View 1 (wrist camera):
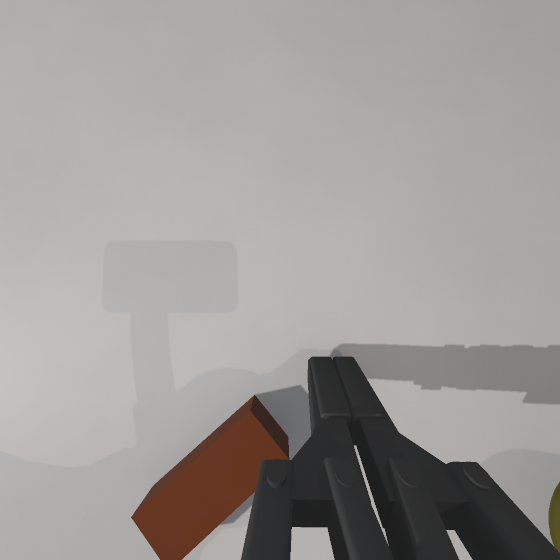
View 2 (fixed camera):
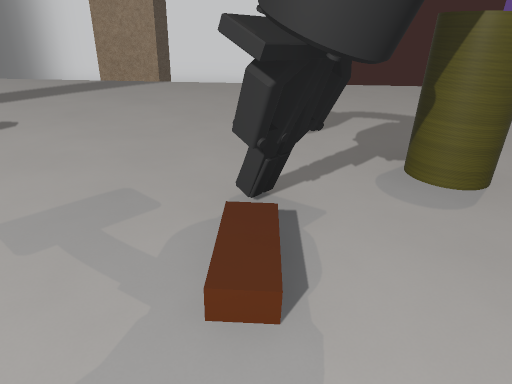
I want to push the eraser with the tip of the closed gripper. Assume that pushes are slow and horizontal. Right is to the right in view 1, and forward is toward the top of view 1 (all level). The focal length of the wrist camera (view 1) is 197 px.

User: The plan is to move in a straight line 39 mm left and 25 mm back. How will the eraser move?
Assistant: It slides, and turns counterclockwise by about 10° (seen from above).
